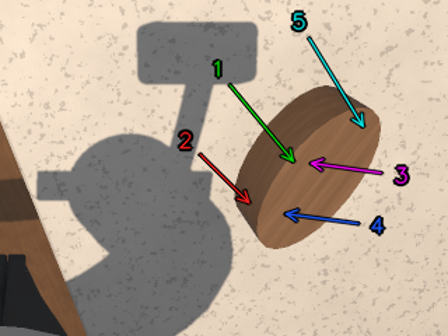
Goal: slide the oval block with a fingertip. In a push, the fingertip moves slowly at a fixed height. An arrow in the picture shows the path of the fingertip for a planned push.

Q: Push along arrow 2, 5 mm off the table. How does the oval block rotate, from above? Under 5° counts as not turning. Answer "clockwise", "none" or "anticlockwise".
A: anticlockwise
